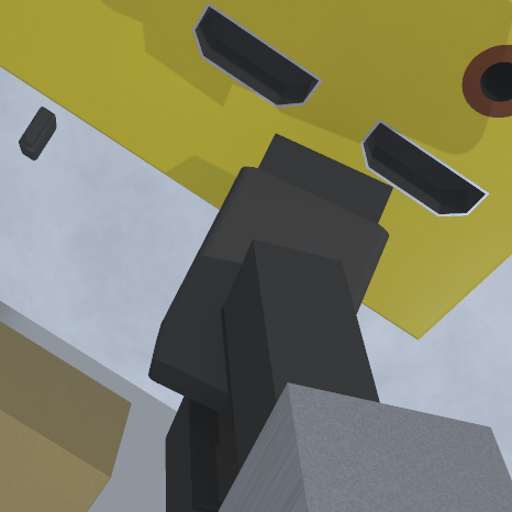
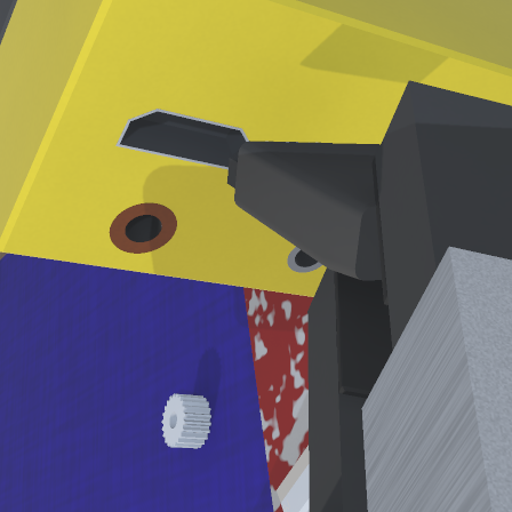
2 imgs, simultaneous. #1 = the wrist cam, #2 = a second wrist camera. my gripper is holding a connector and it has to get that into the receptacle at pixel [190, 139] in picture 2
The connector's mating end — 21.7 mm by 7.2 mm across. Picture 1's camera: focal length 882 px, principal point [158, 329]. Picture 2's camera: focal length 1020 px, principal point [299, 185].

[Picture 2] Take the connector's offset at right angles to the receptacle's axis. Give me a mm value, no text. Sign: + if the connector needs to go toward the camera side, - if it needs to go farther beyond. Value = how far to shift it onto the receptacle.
6.2

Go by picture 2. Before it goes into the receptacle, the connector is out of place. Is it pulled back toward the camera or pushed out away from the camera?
Pushed out

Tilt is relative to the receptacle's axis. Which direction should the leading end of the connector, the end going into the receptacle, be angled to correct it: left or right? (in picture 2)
right

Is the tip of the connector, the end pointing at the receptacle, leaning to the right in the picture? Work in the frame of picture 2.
No

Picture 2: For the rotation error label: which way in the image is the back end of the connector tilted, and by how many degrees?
Right, 15°

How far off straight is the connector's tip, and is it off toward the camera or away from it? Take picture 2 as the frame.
22°, away from the camera

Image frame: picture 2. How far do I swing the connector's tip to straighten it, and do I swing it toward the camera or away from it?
22°, toward the camera

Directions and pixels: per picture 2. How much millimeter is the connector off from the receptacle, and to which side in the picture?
13.8 mm to the right

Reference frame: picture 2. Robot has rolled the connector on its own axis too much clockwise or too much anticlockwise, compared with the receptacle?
anticlockwise

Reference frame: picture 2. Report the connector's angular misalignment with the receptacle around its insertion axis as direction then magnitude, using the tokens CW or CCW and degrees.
CCW 12
